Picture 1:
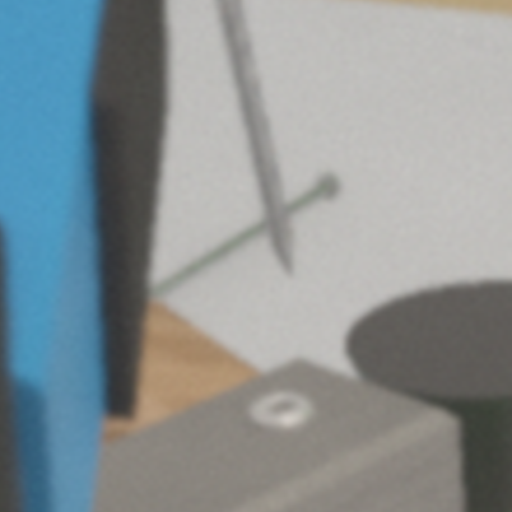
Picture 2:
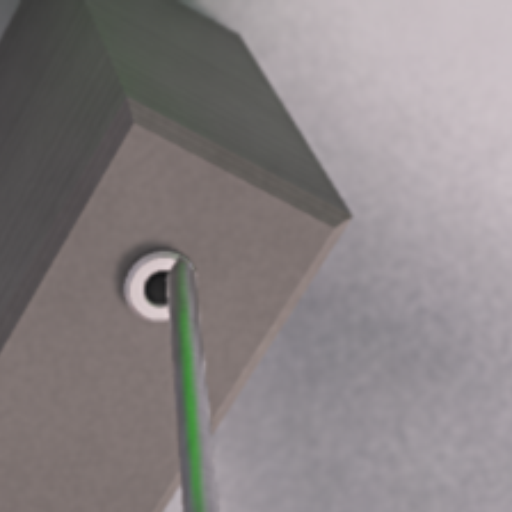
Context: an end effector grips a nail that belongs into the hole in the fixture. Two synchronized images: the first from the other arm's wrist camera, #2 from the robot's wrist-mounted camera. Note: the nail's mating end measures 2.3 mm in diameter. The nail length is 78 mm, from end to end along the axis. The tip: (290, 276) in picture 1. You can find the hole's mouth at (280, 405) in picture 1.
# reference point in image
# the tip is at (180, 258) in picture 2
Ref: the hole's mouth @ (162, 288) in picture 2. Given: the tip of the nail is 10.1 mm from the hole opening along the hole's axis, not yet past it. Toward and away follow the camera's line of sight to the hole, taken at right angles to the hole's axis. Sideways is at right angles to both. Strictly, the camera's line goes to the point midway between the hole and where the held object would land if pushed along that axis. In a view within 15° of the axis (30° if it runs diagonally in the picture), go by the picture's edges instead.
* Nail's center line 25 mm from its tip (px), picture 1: (233, 26)
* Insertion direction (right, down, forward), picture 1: [0.07, 0.96, 0.27]
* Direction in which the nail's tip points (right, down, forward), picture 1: [0.19, 0.92, 0.34]
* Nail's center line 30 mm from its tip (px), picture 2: (196, 461)
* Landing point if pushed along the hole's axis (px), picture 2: (162, 215)
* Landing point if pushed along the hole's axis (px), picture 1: (298, 377)

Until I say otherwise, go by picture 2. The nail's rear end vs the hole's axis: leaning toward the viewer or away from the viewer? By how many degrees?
Away, 4 deg

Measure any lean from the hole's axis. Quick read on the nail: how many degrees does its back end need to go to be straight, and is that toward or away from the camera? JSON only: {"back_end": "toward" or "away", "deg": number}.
{"back_end": "toward", "deg": 4}

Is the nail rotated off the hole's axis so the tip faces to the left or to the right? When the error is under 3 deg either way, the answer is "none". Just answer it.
Right

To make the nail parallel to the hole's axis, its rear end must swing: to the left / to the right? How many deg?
Right, 8 deg

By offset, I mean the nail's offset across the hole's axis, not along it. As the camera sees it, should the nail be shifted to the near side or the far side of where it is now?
the far side

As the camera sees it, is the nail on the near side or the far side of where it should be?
the near side
